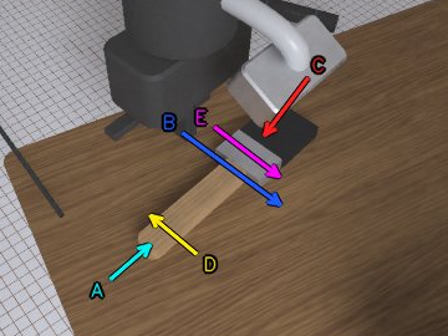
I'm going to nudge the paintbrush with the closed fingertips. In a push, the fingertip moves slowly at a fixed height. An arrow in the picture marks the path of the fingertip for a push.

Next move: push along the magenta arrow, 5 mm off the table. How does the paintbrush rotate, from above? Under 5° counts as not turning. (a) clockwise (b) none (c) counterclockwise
a
